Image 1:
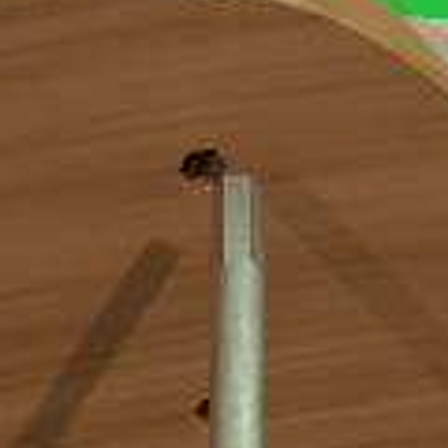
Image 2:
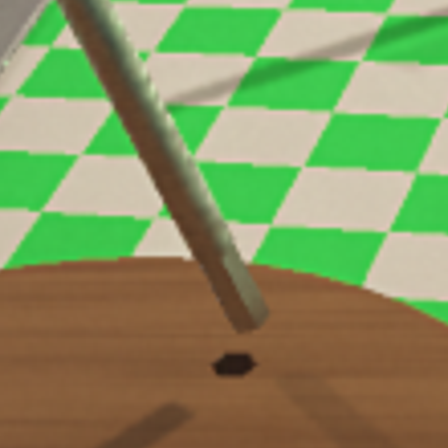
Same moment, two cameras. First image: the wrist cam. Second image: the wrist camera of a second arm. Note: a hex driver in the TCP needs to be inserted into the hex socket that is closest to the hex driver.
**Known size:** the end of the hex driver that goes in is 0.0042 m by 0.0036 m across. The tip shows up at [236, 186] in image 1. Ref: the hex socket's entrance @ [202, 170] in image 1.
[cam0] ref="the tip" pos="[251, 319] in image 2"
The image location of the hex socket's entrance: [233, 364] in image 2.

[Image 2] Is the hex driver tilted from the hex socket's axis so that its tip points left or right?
right
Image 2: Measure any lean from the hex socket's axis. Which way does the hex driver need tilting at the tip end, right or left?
Left
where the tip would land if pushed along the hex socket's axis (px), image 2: [255, 360]
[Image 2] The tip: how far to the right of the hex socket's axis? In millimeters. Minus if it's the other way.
+2.1
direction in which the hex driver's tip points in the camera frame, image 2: [0.29, 0.72, 0.63]
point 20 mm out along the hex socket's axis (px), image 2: [212, 180]
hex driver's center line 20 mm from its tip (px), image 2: [172, 171]
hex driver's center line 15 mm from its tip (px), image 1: [236, 322]
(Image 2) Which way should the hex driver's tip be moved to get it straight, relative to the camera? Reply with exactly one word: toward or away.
toward
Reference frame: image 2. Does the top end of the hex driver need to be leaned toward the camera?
No
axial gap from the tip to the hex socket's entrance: 4.5 mm
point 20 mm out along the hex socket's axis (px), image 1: [256, 298]
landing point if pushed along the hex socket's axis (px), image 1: [225, 160]
